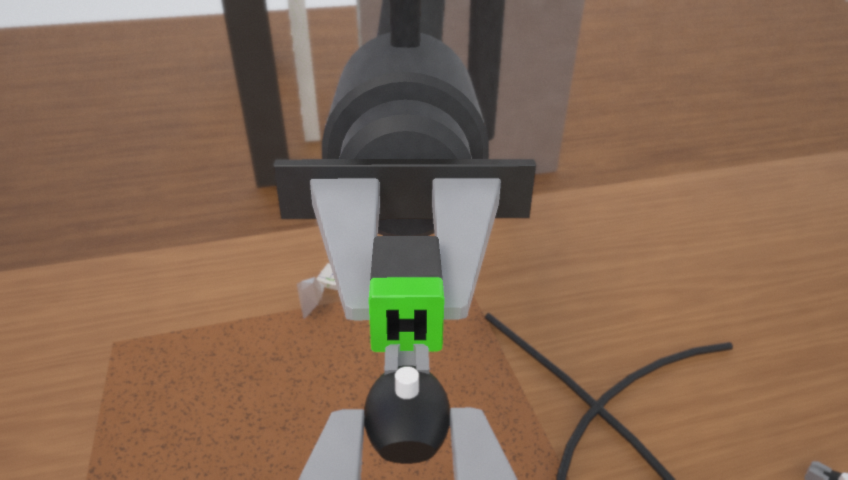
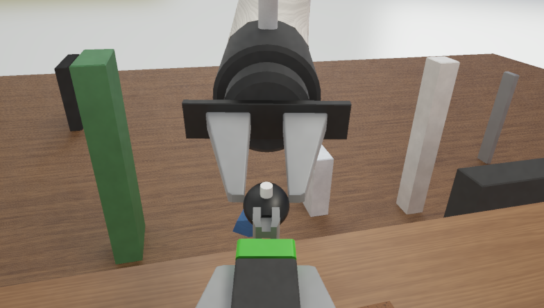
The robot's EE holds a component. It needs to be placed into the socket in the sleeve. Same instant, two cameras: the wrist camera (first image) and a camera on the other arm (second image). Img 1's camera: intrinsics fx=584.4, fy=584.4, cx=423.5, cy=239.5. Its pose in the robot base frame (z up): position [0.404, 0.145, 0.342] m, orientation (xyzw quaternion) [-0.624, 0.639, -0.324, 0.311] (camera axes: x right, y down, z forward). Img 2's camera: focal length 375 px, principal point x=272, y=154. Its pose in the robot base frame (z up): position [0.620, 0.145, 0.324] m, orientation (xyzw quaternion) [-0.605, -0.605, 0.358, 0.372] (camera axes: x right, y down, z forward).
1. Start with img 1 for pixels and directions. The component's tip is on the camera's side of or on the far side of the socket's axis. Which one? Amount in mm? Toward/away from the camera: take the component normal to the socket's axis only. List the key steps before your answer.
Img 1: tip at x=406, y=356, socket at x=406, y=325
Img 2: tip at x=266, y=234, socket at x=266, y=258
Let g be the gap along the axis, d the offset away from img 1's camera, and s the offset to the right in img 1
s ≈ 0.0 mm
In img 1 it looks 7.8 mm out along the axis: 0.65 g + 0.76 d = 7.8
In img 2 it looks 8.8 mm out along the axis: 0.74 g - 0.68 d = 8.8
Solving: g = 11.9 mm, d = 0.1 mm
Answer: 0.1 mm to the far side

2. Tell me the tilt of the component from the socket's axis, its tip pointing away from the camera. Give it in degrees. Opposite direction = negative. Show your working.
Tip at x=406, y=356
20 mm back along its center line: x=407, y=418
If it were straight, that would be at x=407, y=418
The difference has a component of 0.0 px towards the camera
At about 3.0 px/mm, that's 0.0 / 3.0 = 0.0 mm
Its rear end leans asin(0.0 / 20) = 0° that way
Answer: 0
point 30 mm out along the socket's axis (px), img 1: x=407, y=411
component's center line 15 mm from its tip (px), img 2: x=266, y=209
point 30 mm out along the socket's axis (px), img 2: x=266, y=204
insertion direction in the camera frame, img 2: [0.01, 0.53, -0.85]
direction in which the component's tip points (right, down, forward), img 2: [0.01, 0.53, -0.85]
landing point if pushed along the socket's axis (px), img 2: x=266, y=258
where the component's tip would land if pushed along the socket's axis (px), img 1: x=406, y=325
